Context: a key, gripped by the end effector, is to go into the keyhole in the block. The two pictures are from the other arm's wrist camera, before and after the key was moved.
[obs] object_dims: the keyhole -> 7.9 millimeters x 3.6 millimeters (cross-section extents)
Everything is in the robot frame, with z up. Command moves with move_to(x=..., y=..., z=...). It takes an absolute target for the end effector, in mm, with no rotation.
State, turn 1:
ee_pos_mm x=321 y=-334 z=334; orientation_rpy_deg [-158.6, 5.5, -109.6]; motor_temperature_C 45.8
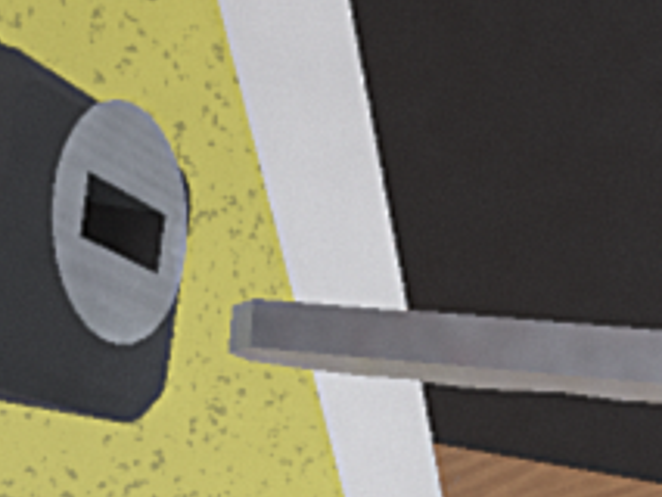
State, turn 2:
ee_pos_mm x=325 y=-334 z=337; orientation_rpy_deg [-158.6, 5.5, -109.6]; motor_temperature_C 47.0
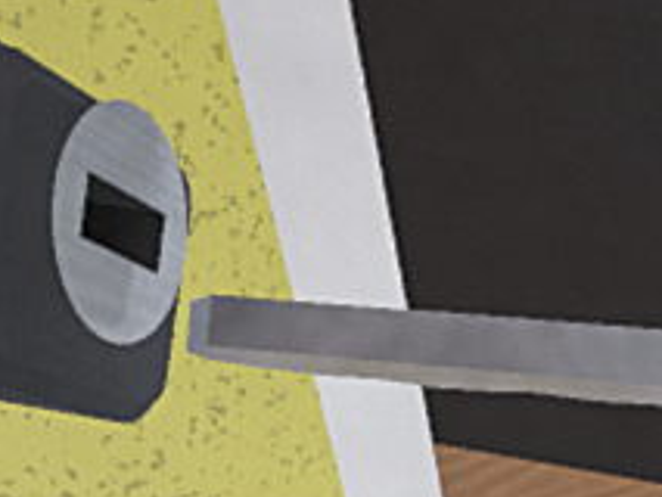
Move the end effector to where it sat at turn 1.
move_to(x=321, y=-334, z=334)
